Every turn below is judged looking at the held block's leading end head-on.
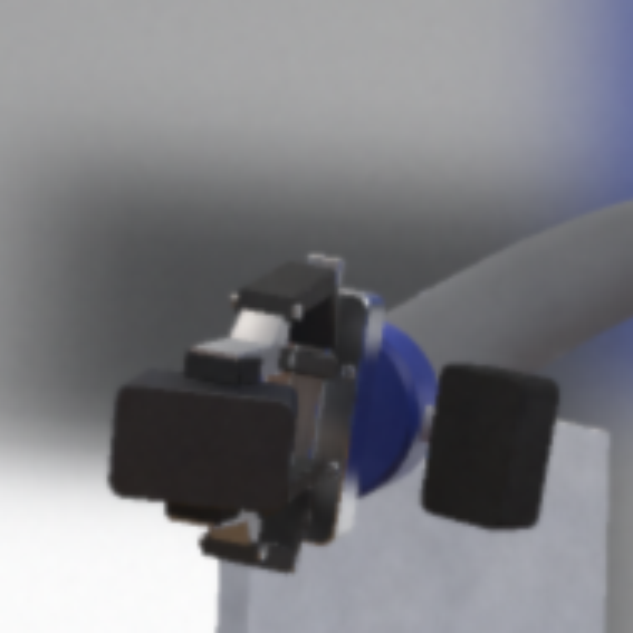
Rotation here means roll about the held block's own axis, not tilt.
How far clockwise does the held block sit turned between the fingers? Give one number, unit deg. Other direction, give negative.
-2.4
